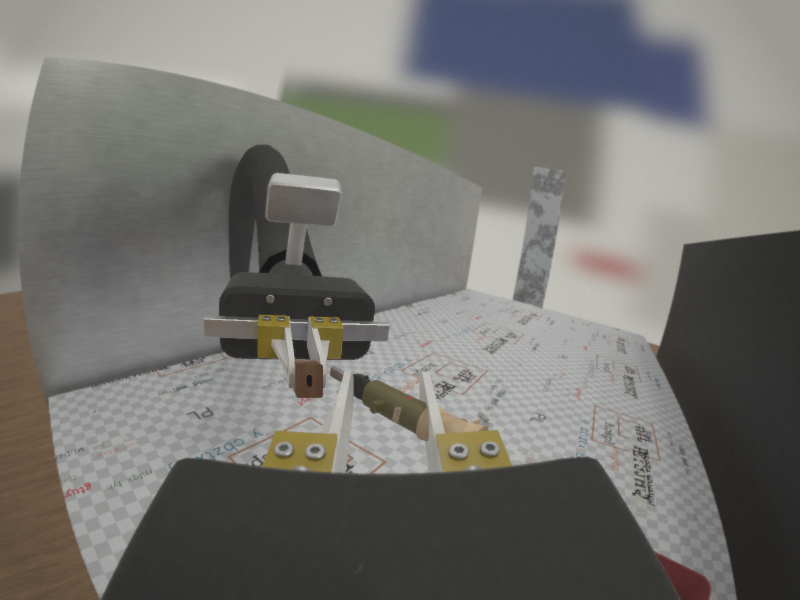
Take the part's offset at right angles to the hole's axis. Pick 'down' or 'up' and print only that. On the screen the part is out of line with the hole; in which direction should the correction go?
down

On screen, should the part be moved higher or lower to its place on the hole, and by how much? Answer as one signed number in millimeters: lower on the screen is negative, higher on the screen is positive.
-4.4 mm

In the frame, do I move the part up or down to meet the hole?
down

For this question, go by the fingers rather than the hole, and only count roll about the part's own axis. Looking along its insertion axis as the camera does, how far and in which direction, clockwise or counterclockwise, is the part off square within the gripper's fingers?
It's 13° clockwise off square in the fingers.

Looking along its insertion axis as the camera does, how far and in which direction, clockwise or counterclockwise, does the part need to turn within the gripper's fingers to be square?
It needs to turn 13° counterclockwise in the fingers.

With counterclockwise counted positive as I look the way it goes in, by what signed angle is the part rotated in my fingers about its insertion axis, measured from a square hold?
-13°

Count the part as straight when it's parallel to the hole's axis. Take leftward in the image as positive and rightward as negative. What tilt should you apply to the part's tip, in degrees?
-26°

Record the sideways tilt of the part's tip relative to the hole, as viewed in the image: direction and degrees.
Left, 26°

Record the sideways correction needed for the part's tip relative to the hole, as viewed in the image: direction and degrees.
Right, 26°

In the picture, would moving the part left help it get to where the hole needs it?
Yes

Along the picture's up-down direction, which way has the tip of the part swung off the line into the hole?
Upward
